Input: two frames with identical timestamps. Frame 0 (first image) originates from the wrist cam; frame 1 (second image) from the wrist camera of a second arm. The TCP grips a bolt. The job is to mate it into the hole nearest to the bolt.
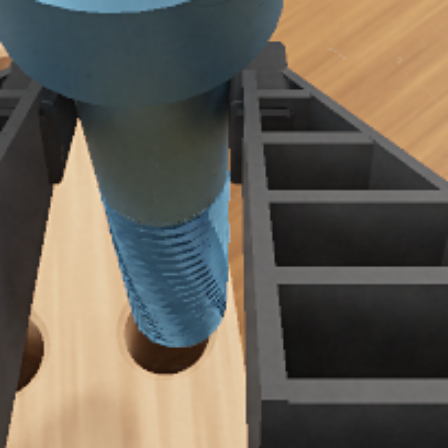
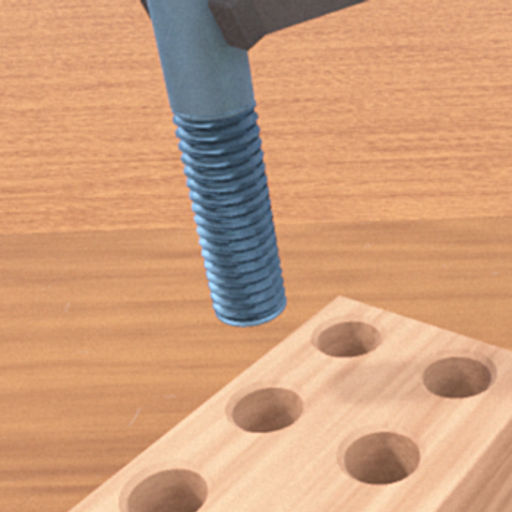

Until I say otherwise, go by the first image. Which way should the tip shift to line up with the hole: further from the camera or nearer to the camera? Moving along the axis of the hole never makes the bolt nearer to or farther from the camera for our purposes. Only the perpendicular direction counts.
Further
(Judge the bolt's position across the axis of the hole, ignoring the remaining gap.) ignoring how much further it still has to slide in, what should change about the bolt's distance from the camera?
make it farther
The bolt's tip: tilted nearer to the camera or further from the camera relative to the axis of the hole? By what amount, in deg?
0°
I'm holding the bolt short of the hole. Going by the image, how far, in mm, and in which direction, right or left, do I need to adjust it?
4 mm, left
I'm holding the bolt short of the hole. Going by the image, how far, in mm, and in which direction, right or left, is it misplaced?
4 mm, right
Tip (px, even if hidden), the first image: x=179, y=301
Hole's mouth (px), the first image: x=166, y=328
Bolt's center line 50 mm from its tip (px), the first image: x=165, y=187
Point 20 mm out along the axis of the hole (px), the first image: x=161, y=299
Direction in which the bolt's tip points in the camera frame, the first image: [0.00, 0.58, 0.81]
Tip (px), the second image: x=251, y=308
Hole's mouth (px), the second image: x=267, y=405
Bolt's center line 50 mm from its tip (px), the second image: x=218, y=131
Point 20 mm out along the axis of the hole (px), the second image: x=256, y=348
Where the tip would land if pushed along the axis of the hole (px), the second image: x=266, y=392
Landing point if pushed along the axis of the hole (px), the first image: x=185, y=345
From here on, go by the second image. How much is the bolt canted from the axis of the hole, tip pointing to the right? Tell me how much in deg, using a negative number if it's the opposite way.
0
